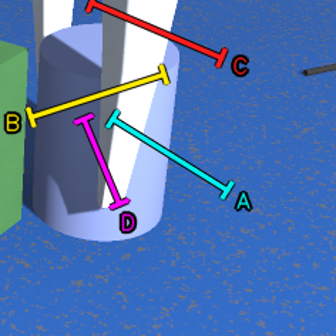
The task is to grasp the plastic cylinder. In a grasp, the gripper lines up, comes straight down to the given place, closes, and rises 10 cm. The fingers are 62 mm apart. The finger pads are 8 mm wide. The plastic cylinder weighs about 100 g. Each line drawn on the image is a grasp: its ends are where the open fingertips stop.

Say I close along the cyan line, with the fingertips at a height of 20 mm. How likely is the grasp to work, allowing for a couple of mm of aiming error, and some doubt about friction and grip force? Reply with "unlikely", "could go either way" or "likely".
unlikely
